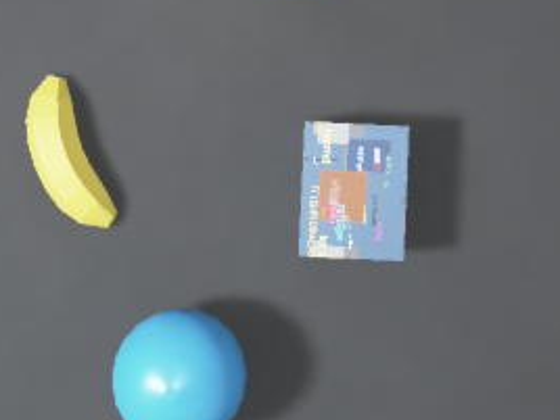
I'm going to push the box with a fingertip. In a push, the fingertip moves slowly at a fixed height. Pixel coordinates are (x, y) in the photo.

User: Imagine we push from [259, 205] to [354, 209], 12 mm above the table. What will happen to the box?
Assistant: It slides, and turns counterclockwise by about 25° (seen from above).
